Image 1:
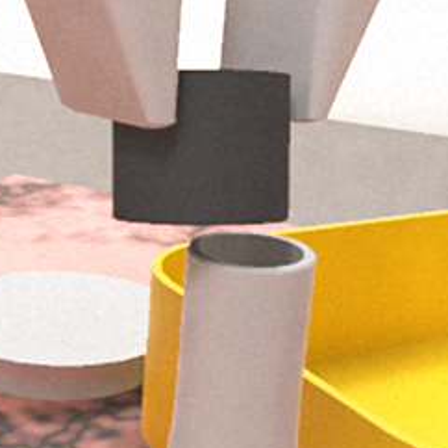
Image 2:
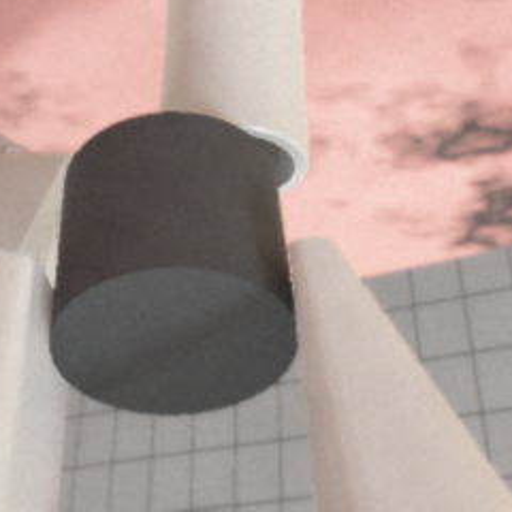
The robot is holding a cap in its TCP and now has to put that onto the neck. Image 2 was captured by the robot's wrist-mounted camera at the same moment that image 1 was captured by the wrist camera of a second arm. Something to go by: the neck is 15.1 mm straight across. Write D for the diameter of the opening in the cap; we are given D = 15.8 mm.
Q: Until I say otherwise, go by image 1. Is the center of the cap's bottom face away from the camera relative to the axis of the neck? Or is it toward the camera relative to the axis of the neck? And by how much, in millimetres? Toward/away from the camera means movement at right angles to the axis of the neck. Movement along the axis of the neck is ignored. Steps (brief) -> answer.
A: Image 1: leading end at (200, 219), neck at (251, 249)
Image 2: leading end at (170, 185), neck at (232, 166)
Let g be the gap along the axis, d the offset away from image 1's camera, and s the offset to the right in image 1
s ≈ -6.2 mm
In image 1 it looks 2.8 mm out along the axis: 0.95 g + 0.31 d + 0.01 s = 2.8
In image 2 it looks 1.8 mm out along the axis: 0.88 g - 0.37 d + 0.31 s = 1.8
Solving: g = 3.5 mm, d = -1.6 mm
Answer: Toward, 1.6 mm
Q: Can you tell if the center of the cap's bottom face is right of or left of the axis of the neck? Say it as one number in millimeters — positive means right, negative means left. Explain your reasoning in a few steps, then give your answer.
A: Leading end at (200, 219), neck at (251, 249)
Gap along the axis ≈ 3.6 mm
Pushed straight on, it lands at (198, 249)
Its miss has a component of 53.3 px left
Scale that way ≈ 8.64 px/mm
Offset = 53.3 / 8.64 = 6.2 mm
Answer: -6.2
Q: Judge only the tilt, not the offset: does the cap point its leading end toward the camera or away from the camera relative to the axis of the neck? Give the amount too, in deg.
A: Toward, 13°
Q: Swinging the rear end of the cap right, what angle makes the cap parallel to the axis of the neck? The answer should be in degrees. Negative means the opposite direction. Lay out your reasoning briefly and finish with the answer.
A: Leading end at (200, 219)
10 mm back along its center line: (201, 131)
If it were straight, that would be at (207, 133)
The difference has a component of 6.8 px left
At about 8.89 px/mm, that's 6.8 / 8.89 = 0.8 mm
Its rear end leans asin(0.8 / 10) = 5° that way, so its leading end points right
Answer: 5
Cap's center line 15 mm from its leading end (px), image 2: (174, 332)
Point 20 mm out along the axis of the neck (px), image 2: (229, 383)
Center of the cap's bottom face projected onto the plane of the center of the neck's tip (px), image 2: (172, 151)
